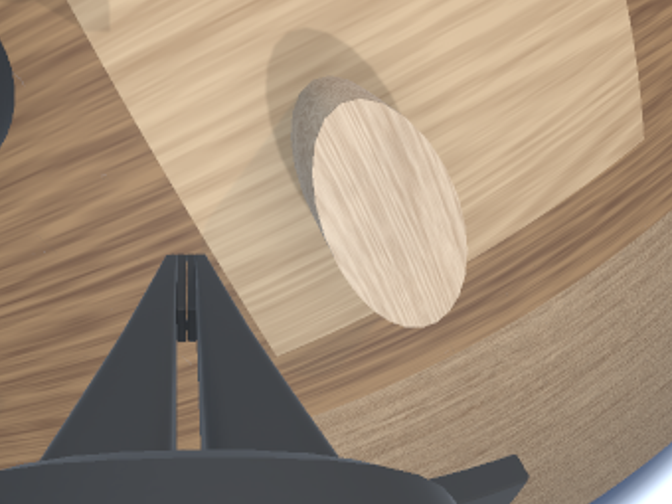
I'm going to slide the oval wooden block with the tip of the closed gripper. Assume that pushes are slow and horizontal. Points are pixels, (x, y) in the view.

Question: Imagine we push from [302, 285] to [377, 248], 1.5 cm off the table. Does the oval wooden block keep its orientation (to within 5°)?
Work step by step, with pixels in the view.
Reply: In the view, it goes mostly right.
The center of mass is at [382, 209]. Projected to the push's height, it's at [378, 203].
The push's line passes below the center of mass.
Pushing right, below the center of mass, turns it counterclockwise.
Answer: No.
